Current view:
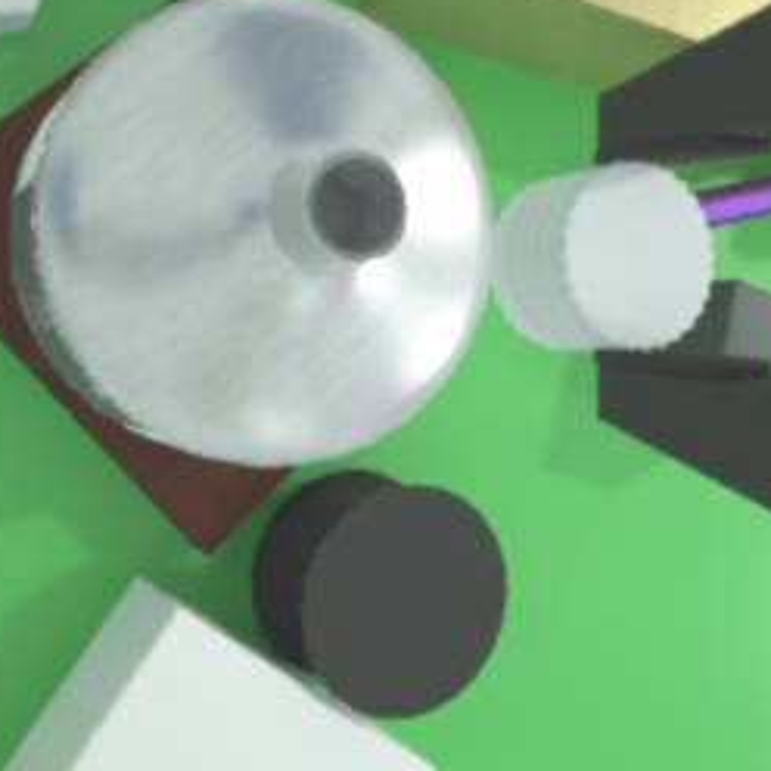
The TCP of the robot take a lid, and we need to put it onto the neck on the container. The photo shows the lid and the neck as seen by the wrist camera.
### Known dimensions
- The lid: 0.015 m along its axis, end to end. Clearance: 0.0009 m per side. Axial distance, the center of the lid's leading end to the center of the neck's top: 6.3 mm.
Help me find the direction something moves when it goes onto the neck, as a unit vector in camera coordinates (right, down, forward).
[-0.49, 0.07, 0.87]

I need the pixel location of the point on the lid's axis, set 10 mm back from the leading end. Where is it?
[612, 258]

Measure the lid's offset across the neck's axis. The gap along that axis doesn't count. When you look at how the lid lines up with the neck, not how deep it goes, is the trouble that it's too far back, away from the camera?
Yes

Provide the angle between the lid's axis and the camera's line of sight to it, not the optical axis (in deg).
35°

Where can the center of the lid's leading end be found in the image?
[560, 263]

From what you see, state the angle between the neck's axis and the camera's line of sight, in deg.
25°

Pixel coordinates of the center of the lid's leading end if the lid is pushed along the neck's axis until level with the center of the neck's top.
[530, 267]

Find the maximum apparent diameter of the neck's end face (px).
116 px

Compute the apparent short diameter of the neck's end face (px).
105 px

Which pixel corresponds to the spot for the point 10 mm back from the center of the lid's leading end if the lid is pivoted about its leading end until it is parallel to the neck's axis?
[612, 258]

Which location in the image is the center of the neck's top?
[358, 205]

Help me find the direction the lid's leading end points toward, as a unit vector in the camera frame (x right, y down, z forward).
[-0.49, 0.07, 0.87]

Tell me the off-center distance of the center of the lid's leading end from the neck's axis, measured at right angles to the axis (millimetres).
24.0 mm
